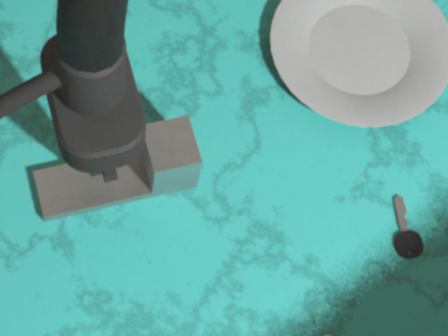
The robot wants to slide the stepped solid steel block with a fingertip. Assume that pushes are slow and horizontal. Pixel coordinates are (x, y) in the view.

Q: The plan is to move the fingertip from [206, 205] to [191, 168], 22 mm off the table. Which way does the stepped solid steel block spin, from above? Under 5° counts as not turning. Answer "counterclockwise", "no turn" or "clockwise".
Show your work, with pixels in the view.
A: In the view, it goes mostly up.
The center of mass is at [145, 165].
The push's line passes right of the center of mass.
Pushing up, right of the center of mass, turns it counterclockwise.
Answer: counterclockwise
